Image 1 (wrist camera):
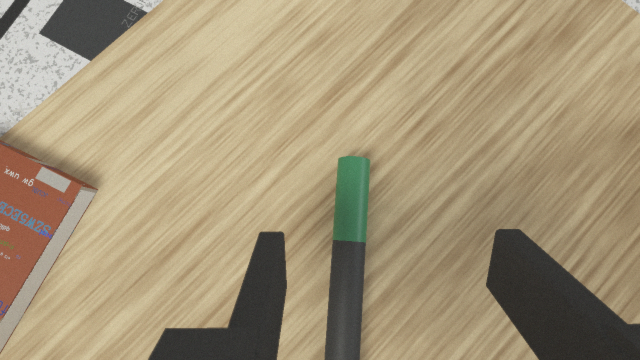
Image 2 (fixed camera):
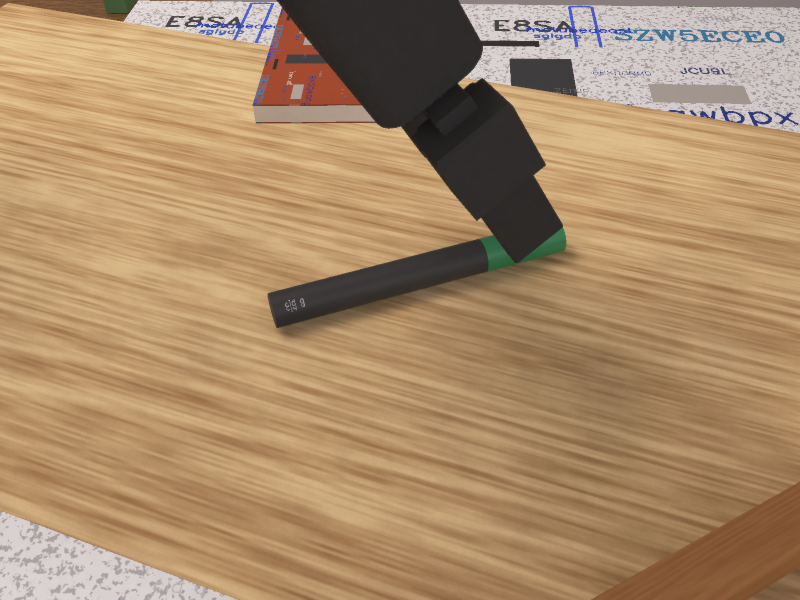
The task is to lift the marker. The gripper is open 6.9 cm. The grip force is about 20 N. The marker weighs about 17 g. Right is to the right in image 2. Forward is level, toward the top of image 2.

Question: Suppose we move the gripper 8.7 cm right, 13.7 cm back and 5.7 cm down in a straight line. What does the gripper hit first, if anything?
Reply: The hammer
